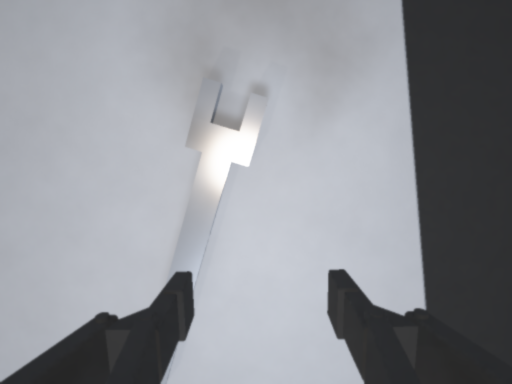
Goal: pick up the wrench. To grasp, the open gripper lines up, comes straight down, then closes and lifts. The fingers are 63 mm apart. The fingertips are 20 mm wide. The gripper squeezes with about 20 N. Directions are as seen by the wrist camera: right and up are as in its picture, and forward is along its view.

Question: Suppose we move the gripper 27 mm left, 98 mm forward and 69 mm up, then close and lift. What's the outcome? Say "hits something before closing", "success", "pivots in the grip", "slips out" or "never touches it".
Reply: pivots in the grip
